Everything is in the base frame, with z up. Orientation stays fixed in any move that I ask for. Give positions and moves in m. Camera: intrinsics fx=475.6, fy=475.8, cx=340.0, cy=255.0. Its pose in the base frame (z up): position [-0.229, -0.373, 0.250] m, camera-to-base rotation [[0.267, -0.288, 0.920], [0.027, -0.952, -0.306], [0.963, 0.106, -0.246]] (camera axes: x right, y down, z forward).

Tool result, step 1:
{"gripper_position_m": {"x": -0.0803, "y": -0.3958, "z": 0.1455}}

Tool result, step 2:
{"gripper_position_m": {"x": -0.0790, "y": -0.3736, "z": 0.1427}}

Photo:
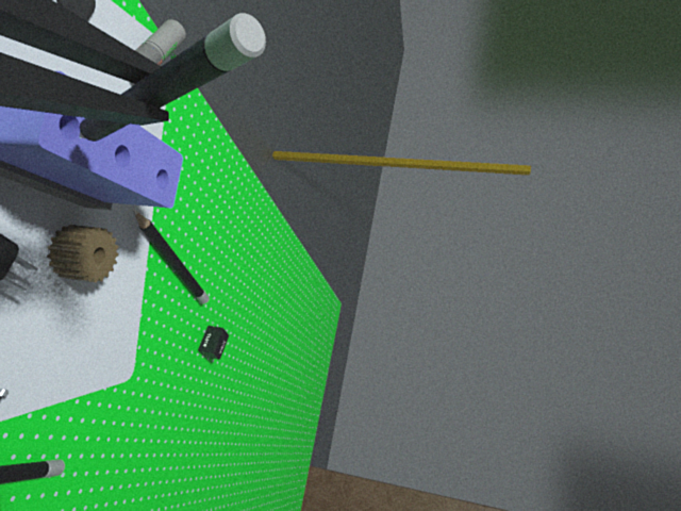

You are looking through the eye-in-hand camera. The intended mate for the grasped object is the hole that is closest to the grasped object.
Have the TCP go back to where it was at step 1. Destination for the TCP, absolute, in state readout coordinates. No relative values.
{"x": -0.0803, "y": -0.3958, "z": 0.1455}
